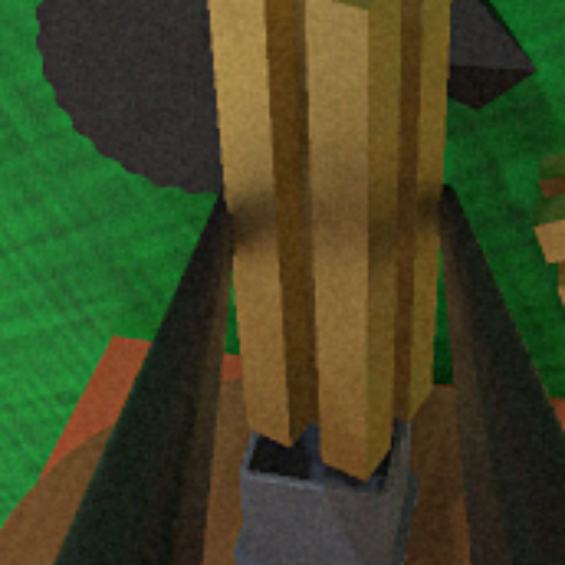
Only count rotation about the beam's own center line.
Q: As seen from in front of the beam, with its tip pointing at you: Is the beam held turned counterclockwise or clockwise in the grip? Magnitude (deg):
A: counterclockwise, 30°
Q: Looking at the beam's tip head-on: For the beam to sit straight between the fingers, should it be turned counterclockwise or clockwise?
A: clockwise
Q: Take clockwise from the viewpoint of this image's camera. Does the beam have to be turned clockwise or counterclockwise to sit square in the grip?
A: counterclockwise
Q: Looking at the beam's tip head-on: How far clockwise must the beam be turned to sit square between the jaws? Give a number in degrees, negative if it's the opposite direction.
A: 30
